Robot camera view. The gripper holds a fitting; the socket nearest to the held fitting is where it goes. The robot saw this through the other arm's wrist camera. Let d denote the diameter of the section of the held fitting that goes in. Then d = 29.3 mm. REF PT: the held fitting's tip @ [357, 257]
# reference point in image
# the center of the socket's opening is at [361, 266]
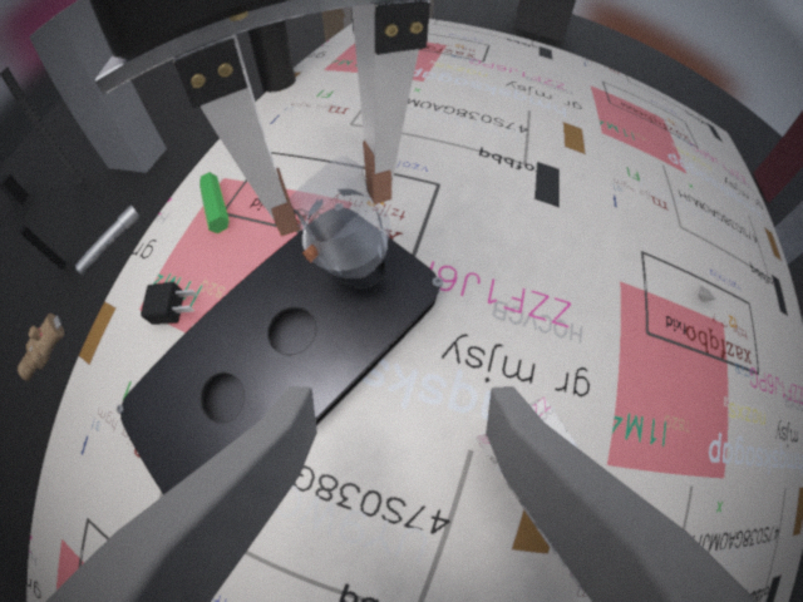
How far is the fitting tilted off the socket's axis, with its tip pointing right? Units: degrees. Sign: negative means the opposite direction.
8

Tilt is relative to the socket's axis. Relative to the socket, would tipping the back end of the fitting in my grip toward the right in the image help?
Yes

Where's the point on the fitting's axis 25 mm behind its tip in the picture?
[347, 234]

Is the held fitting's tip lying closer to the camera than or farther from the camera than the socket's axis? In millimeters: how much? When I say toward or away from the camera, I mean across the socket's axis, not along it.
2.6 mm closer

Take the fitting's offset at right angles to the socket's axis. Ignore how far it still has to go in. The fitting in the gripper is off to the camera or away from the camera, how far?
To the camera, 2.6 mm.

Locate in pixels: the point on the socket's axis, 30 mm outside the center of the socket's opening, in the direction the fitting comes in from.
[357, 239]

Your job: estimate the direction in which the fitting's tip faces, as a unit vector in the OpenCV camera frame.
[0.11, 0.38, 0.92]

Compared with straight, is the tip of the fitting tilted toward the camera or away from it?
The tip is tilted 2° away from the camera.

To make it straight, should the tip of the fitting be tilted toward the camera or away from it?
The tip should be tilted 2° toward the camera.

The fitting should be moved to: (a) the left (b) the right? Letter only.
b

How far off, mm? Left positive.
1.4 mm

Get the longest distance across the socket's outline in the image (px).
47

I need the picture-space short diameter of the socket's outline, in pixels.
40

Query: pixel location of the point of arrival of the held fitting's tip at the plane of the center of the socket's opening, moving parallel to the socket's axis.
[359, 270]

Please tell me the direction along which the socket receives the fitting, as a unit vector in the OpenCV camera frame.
[-0.02, 0.44, 0.90]

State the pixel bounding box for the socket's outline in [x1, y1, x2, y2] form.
[338, 247, 384, 287]

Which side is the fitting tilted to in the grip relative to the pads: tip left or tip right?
Right

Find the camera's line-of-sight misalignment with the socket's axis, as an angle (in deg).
32
